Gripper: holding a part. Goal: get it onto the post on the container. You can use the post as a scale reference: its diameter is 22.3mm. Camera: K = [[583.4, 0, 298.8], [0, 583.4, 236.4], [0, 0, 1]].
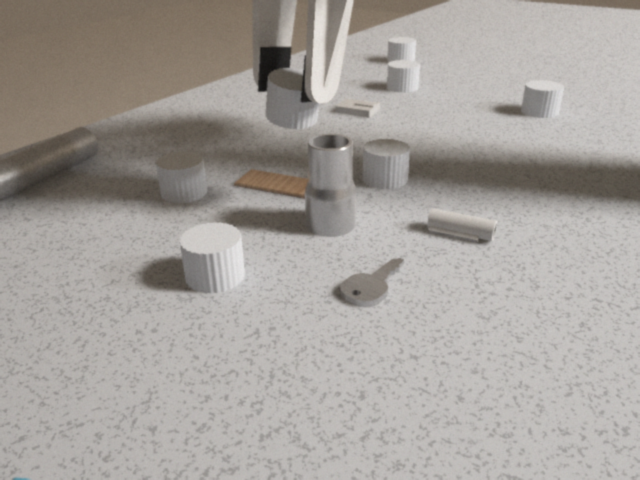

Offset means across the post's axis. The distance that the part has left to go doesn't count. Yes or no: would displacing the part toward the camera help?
Yes

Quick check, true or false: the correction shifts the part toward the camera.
True

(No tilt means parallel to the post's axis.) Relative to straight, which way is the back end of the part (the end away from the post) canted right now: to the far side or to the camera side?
Camera side

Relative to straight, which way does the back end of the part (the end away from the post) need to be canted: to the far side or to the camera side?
Far side

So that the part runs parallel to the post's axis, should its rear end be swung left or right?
Left
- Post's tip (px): (330, 141)
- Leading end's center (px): (291, 116)
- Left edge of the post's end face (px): (308, 142)
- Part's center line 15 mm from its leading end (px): (294, 89)
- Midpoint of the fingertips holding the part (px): (294, 95)
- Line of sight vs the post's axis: 68°
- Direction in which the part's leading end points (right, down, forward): [-0.10, 0.78, 0.62]
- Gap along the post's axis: 4 mm
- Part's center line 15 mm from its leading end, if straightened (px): (290, 88)
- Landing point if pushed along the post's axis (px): (291, 124)
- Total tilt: 11°
